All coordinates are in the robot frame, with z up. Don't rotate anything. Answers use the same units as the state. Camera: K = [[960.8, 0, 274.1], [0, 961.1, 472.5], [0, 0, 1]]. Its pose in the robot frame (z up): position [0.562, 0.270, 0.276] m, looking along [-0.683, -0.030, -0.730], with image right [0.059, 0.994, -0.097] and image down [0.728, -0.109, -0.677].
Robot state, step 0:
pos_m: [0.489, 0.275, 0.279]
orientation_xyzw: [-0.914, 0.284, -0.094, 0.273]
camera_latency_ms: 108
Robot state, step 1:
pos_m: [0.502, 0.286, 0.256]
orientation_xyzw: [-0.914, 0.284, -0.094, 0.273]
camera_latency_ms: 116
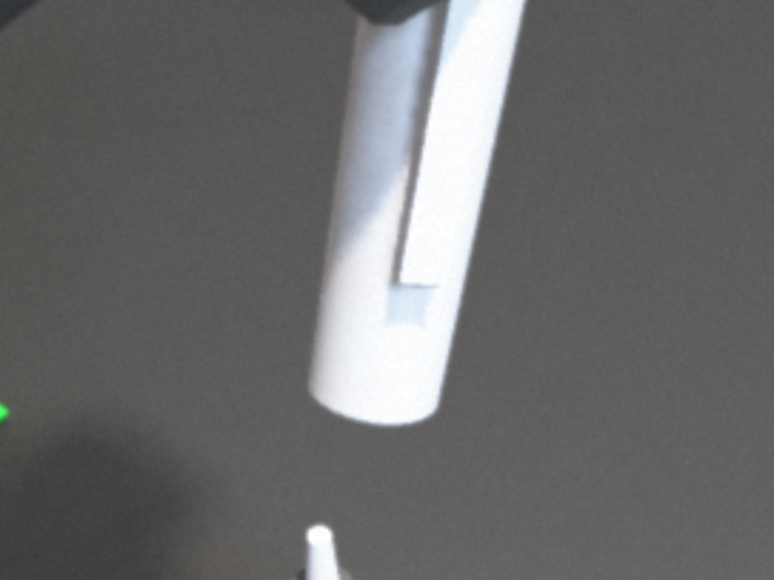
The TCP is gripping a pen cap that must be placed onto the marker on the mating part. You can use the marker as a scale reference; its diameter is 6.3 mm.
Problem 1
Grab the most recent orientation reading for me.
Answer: [-0.914, 0.284, -0.094, 0.273]

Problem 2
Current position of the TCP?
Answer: [0.502, 0.286, 0.256]

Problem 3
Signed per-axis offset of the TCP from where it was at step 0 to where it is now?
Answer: [0.013, 0.011, -0.023]
